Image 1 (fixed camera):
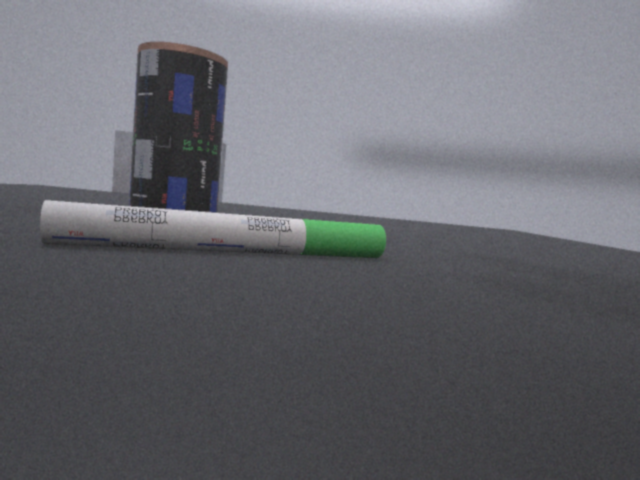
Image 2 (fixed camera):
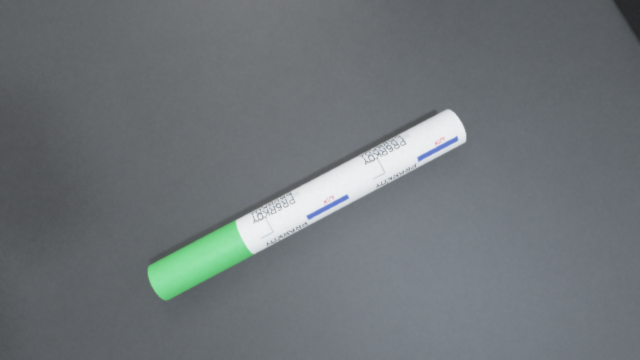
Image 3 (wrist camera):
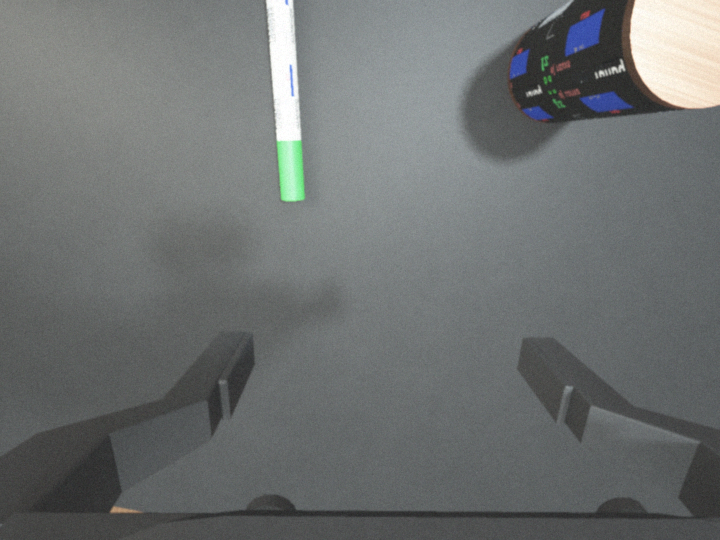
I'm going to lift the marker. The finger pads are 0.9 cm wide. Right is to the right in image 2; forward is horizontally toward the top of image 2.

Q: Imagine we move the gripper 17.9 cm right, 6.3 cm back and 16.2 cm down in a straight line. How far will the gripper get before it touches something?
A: About 12.6 cm
